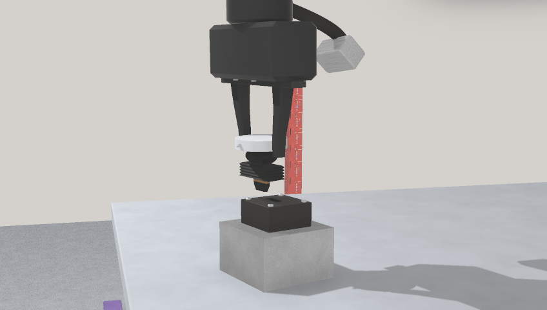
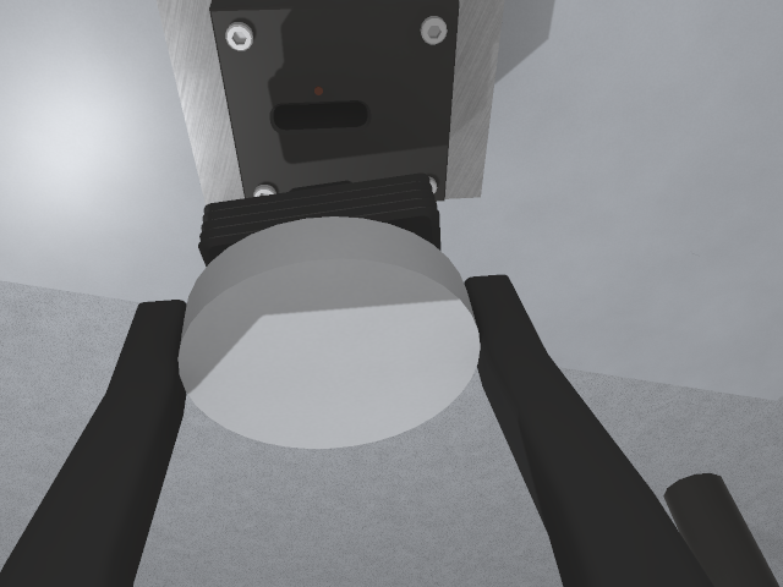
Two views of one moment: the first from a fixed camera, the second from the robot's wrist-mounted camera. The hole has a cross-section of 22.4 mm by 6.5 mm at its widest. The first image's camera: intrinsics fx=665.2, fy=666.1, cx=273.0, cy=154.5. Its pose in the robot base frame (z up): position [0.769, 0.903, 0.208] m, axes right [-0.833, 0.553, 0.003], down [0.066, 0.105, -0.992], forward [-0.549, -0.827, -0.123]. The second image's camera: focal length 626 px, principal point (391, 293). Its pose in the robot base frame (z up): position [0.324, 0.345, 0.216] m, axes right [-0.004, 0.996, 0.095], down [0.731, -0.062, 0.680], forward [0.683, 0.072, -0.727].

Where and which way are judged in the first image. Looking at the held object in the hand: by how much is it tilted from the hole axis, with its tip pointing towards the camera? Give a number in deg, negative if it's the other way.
-2
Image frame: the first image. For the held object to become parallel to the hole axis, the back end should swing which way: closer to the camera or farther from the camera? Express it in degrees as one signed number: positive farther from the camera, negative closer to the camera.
2
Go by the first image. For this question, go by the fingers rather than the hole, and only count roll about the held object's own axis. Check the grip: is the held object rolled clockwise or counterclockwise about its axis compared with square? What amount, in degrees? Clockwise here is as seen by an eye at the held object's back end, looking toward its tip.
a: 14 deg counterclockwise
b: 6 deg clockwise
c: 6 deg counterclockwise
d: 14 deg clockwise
c
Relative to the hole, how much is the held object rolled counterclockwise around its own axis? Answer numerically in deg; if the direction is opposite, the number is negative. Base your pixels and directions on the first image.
6
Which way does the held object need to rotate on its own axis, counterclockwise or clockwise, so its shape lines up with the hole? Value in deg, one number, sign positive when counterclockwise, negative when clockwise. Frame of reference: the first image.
-6
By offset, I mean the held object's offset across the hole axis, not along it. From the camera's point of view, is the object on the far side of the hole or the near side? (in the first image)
The near side
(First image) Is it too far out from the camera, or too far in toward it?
Too far in toward the camera, 7 mm.
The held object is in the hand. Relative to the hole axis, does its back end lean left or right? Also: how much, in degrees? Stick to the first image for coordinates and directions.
1 deg left
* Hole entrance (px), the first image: (273, 199)
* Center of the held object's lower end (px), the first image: (261, 190)
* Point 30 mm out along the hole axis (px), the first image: (273, 170)
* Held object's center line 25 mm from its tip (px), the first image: (261, 166)
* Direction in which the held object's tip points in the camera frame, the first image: [0.01, 0.99, 0.16]
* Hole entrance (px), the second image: (320, 117)
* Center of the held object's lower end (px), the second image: (321, 191)
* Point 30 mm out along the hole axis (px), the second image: (322, 187)
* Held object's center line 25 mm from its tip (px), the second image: (326, 260)
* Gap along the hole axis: 11 mm
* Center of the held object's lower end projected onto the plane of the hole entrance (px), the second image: (321, 167)
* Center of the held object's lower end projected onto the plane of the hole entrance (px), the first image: (261, 200)
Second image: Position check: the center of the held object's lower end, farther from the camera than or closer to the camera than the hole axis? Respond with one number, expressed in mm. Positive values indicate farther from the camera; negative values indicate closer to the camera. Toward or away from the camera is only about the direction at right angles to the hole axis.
14
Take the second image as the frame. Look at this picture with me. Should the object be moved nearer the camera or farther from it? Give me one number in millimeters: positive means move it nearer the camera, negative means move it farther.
+14 mm
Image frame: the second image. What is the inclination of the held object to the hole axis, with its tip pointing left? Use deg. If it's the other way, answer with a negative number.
1
